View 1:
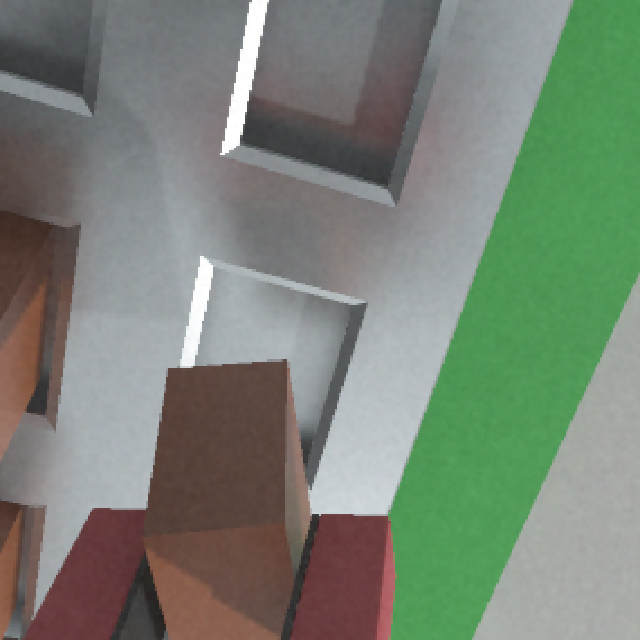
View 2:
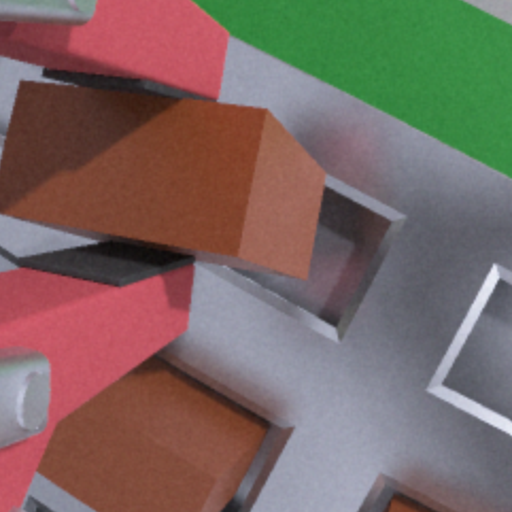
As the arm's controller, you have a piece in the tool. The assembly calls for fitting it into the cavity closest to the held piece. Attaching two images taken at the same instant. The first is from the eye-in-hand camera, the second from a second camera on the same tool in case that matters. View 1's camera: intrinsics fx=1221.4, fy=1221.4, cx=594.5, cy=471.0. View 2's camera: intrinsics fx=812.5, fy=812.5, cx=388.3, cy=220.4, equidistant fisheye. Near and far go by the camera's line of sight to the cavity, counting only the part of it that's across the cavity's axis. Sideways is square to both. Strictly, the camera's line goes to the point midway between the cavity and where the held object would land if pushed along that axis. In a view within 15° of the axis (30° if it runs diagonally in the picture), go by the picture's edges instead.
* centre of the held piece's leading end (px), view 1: (245, 454)
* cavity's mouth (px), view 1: (260, 382)
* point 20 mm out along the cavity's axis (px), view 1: (241, 459)
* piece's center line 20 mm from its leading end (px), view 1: (240, 542)
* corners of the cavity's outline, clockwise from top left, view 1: (212, 270), (352, 308), (302, 479), (176, 450)
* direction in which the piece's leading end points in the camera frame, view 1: [-0.18, -0.62, 0.77]
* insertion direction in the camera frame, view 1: [-0.06, -0.65, 0.76]
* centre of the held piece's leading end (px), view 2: (215, 210)
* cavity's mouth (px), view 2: (271, 225)
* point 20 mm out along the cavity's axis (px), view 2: (242, 224)
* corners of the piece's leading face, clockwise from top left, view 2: (133, 145), (326, 173), (306, 280), (113, 245)
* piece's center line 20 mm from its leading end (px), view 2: (169, 187)
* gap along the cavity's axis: 23.1 mm
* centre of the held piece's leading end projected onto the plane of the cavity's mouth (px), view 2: (253, 213)
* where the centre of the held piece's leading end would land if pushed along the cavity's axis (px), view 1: (267, 364)

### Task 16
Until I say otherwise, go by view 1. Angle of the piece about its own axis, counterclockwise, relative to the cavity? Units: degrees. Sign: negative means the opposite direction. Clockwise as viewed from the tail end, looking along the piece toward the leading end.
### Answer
19

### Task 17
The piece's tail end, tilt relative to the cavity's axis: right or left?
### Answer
right

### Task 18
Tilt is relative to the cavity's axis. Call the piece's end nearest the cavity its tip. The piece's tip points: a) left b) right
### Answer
a

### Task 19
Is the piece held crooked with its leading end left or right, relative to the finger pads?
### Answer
left

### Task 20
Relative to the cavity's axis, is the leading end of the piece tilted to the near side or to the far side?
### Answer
far side

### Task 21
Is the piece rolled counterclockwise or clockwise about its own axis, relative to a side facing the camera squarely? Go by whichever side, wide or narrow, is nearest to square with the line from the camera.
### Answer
counterclockwise

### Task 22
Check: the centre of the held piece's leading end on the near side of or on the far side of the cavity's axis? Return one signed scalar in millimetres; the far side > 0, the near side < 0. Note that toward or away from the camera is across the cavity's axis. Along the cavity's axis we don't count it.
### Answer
-4.0

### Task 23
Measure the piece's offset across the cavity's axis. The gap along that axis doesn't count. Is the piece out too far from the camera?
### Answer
No
